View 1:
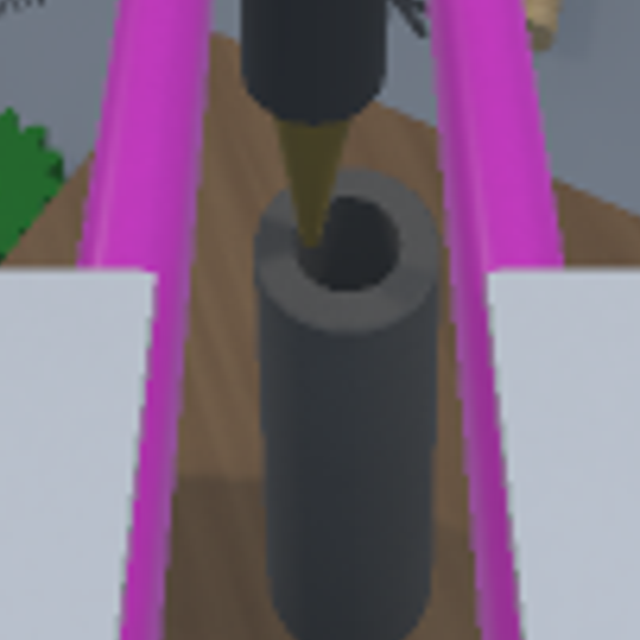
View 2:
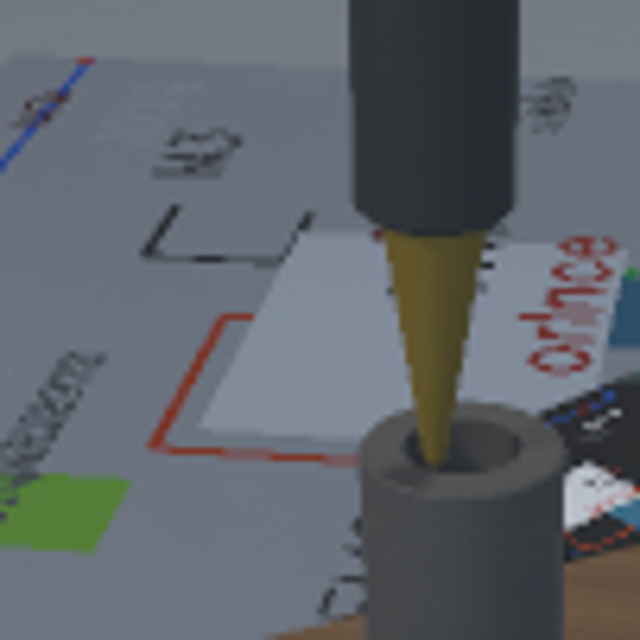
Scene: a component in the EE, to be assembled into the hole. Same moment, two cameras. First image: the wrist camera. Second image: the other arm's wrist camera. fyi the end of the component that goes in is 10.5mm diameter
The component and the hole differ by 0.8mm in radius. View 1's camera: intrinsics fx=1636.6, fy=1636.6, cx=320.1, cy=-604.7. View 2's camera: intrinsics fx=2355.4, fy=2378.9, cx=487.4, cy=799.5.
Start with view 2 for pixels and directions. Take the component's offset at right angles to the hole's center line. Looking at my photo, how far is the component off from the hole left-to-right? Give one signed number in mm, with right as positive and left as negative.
-2.8 mm

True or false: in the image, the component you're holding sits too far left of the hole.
True

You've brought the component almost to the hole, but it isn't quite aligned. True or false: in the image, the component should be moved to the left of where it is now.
False

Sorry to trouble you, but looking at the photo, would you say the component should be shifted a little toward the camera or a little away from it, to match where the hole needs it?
away

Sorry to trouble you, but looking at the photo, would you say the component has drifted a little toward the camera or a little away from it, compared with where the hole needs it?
toward
